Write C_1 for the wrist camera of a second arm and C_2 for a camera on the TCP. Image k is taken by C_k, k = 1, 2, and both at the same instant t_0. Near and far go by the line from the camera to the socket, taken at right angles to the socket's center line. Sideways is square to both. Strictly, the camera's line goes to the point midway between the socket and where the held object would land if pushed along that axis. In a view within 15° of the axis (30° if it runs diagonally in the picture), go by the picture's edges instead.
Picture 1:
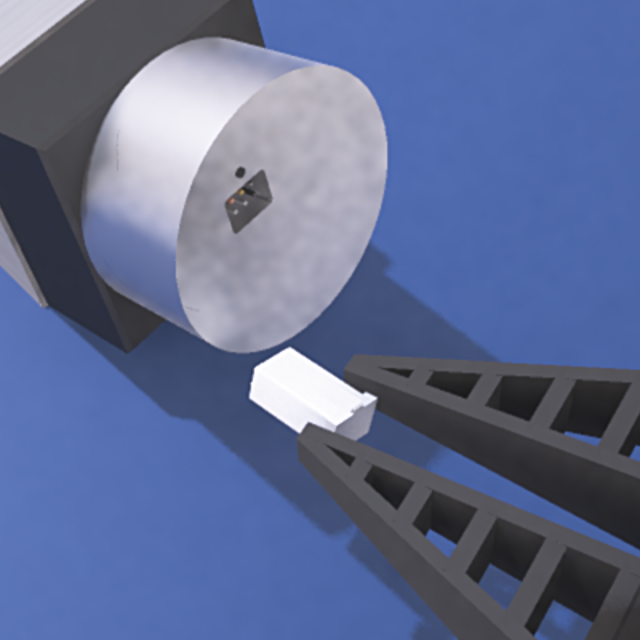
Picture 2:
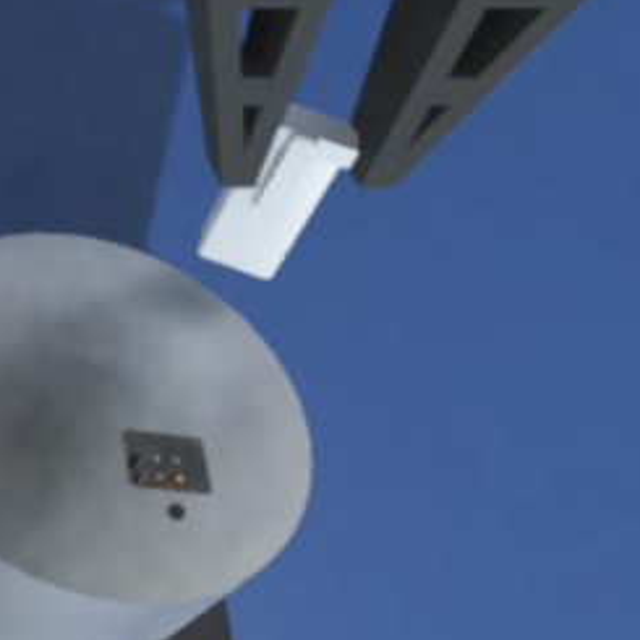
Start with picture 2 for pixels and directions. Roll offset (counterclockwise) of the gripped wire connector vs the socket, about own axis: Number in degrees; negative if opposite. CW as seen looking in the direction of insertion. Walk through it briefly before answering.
Across its tip, its midline runs from [199, 241] to [271, 267]
Matched to the socket, that would run from [200, 248] to [269, 259]
So it's rolled about 21° clockwise
So: -21
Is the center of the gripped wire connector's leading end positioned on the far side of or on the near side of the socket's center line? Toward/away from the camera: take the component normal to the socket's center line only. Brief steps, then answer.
Picture 2: tip at [235, 254], socket at [166, 461]
Picture 1: tip at [269, 372], socket at [248, 201]
Let g be the gap along the axis, d the offset away from picture 2's camera, and s the offset to the right in picture 2
s ≈ -8.7 mm
In picture 2 it looks 26.5 mm out along the axis: 0.66 g + 0.75 d + 0.05 s = 26.5
In picture 1 it looks 26.9 mm across the axis (down is positive): 0.95 d + 0.3 s = 26.9
Solving: g = 5.5 mm, d = 31.1 mm
So: Far side
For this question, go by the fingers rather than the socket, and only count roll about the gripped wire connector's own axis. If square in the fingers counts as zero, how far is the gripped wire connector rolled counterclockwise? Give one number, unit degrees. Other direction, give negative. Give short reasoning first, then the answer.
Across its tip, its midline runs from [199, 241] to [271, 267]
Square in the fingers, that would run from [200, 248] to [269, 259]
So it's rolled about 20° clockwise
So: -20
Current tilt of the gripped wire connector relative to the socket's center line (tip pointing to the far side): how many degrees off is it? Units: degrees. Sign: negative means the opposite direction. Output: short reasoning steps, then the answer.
Tip at [235, 254]
10 mm back along its center line: [273, 185]
If it were straight, that would be at [277, 194]
The difference has a component of 6.9 px to the far side
At about 4.82 px/mm, that's 6.9 / 4.82 = 1.4 mm
Its rear end leans asin(1.4 / 10) = 8° that way, so its tip points to the near side
So: -8
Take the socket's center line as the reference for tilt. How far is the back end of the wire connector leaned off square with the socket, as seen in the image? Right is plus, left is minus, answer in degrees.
-6°
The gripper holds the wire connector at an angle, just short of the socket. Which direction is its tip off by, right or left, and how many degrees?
Right, 6 degrees
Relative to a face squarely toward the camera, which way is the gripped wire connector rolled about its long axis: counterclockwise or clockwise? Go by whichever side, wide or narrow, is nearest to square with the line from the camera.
Counterclockwise
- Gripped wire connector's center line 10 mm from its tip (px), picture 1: [314, 402]
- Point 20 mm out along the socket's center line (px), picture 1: [343, 240]
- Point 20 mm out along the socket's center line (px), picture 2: [260, 353]
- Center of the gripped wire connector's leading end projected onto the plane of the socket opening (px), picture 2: [213, 284]
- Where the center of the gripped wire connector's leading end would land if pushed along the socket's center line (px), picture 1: [245, 359]
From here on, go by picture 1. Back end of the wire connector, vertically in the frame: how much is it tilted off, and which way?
5°, down
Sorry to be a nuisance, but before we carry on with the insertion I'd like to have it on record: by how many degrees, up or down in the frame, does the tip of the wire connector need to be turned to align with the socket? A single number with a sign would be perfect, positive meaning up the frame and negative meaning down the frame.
-5°
